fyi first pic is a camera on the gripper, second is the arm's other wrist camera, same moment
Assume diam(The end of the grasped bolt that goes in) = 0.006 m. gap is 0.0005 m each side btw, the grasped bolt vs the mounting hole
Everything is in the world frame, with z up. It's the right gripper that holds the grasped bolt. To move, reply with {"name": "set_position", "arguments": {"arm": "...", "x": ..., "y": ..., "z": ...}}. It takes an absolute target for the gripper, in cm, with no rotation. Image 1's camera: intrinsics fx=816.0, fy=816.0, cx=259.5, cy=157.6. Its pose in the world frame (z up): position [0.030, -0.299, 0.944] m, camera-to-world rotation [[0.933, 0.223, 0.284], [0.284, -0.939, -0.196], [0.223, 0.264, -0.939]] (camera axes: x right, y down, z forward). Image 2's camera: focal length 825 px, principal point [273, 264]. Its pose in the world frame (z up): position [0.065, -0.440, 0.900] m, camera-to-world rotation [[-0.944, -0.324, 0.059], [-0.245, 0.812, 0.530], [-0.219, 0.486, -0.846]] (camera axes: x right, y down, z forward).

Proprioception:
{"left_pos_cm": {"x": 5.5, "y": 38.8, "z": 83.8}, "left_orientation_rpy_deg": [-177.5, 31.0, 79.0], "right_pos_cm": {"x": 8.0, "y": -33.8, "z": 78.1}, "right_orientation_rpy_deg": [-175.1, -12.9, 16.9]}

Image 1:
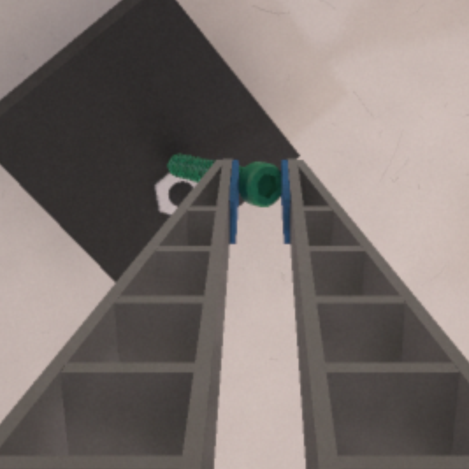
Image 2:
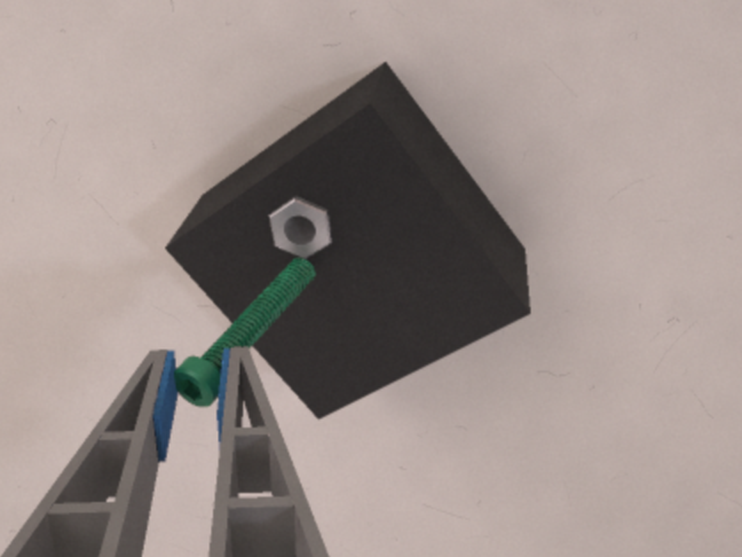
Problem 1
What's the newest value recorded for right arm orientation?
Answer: [-175.1, -12.9, 16.9]
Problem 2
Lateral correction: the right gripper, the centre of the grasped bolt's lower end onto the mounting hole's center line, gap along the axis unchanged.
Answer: {"name": "set_position", "arguments": {"arm": "right", "x": 8.3, "y": -34.6, "z": 78.1}}
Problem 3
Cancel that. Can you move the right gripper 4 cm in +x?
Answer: {"name": "set_position", "arguments": {"arm": "right", "x": 12.0, "y": -33.8, "z": 78.1}}
